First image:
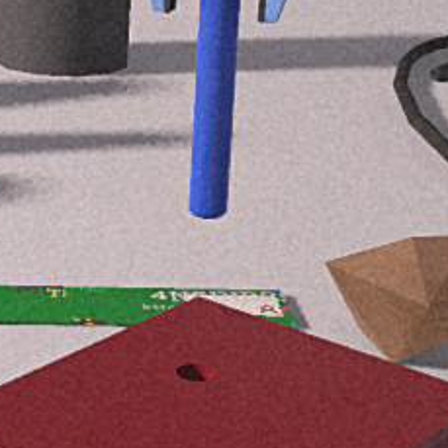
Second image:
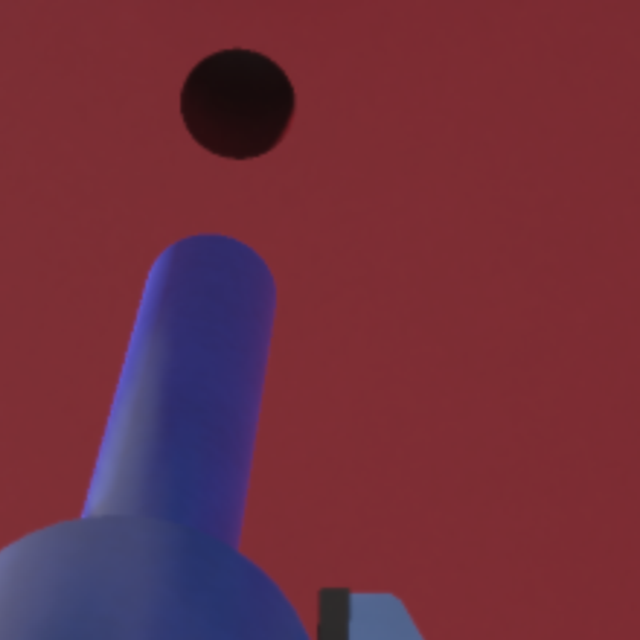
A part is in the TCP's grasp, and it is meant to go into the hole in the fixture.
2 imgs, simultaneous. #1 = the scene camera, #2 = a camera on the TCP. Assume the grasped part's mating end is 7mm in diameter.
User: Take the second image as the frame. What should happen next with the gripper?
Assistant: It's lined up and straight, so push it straight in.
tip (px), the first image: (207, 214)
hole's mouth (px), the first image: (195, 372)
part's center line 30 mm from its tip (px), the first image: (217, 48)
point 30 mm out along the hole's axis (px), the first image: (206, 219)
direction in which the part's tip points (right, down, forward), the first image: [-0.03, 0.96, 0.28]
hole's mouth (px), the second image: (238, 104)
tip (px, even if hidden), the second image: (212, 290)
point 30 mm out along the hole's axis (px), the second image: (211, 285)
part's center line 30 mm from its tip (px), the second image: (159, 538)
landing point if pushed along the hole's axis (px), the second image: (239, 103)
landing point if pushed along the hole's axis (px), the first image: (196, 372)
